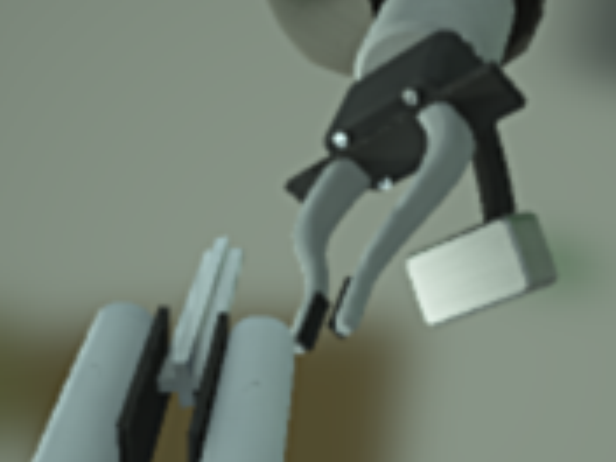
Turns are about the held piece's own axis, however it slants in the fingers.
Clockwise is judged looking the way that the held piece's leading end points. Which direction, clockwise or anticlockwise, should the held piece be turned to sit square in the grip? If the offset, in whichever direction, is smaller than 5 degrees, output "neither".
clockwise
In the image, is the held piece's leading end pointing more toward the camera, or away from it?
away
